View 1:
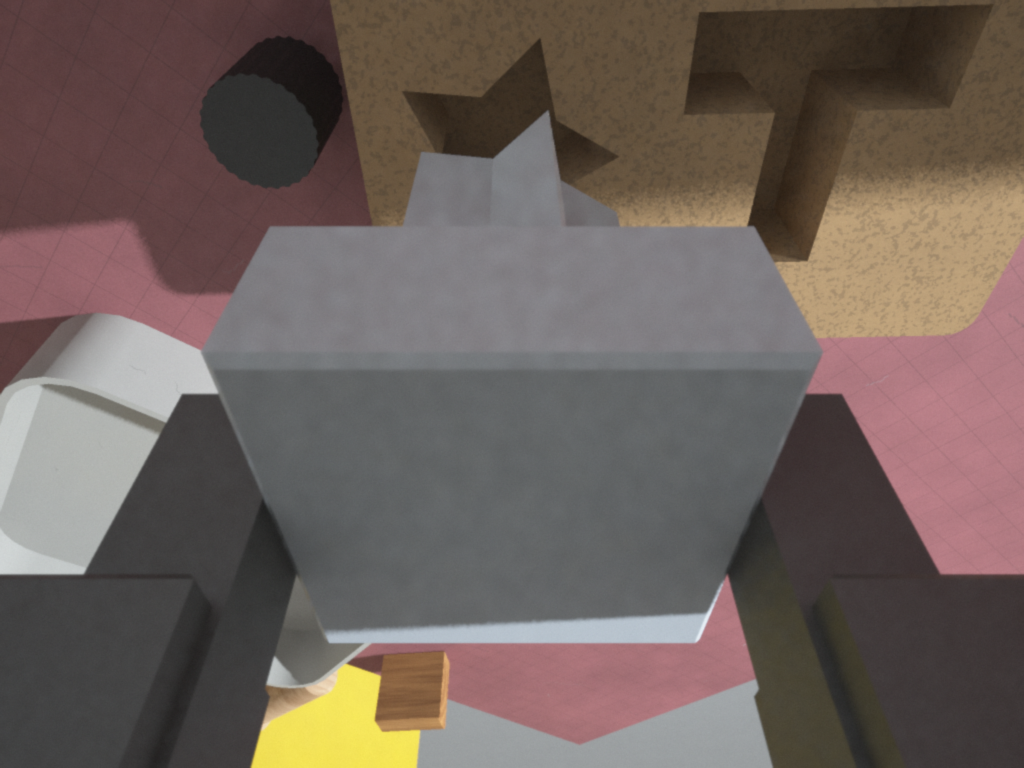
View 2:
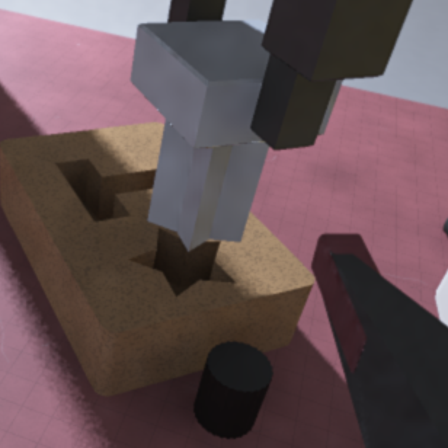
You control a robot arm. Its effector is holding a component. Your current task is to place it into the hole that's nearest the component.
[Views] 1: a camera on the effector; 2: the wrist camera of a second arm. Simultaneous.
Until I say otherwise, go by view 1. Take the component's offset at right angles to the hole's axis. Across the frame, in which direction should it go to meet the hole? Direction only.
left
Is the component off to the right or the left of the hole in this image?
The right
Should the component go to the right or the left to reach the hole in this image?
The left
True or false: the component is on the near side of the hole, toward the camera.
False
